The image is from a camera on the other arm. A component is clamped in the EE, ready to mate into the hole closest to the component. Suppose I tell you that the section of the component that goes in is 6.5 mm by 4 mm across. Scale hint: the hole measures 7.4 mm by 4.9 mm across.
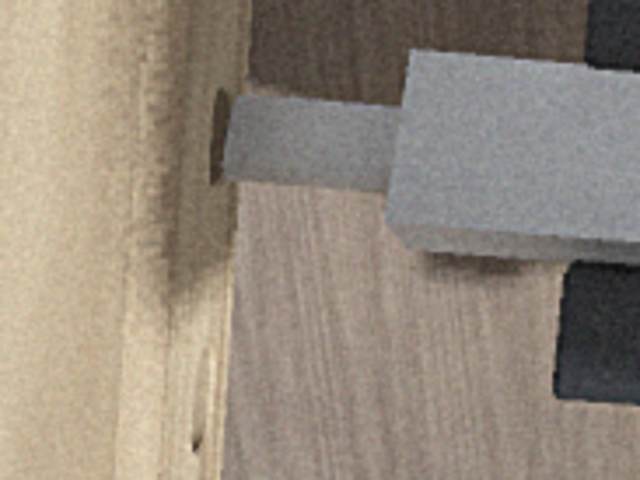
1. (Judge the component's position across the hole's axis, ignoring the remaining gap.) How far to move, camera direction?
2.6 mm toward the camera.
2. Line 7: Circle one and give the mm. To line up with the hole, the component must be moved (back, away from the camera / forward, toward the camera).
Forward, toward the camera, 2.6 mm
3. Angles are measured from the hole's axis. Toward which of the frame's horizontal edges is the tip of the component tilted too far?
Toward the top edge
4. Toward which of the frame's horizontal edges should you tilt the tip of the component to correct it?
Toward the bottom edge
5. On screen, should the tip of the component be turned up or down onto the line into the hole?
down
